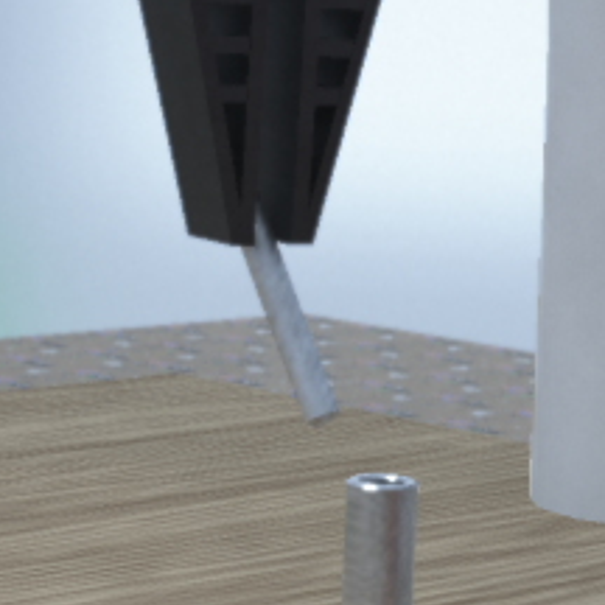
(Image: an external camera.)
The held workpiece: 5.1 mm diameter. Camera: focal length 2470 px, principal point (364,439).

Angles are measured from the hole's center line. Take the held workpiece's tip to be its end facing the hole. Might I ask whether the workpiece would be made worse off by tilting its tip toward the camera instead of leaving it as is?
Yes

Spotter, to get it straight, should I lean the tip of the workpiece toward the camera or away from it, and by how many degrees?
Away from the camera, 19°

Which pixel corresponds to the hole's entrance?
(382,480)

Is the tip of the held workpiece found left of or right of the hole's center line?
left

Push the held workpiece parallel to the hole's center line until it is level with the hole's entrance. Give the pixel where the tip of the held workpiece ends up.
(322,457)

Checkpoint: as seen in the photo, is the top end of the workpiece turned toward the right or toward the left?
left

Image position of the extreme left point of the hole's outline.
(360,479)

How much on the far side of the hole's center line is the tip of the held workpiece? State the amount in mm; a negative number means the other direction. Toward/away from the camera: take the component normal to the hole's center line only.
14.8

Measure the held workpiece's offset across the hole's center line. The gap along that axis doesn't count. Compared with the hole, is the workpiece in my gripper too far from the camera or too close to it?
It's too far from the camera.

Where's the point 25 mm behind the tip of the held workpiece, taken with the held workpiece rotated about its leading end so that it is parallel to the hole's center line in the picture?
(332,242)

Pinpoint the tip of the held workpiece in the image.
(324,422)

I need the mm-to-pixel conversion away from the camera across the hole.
1.4

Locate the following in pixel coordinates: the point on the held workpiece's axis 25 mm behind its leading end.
(263,256)
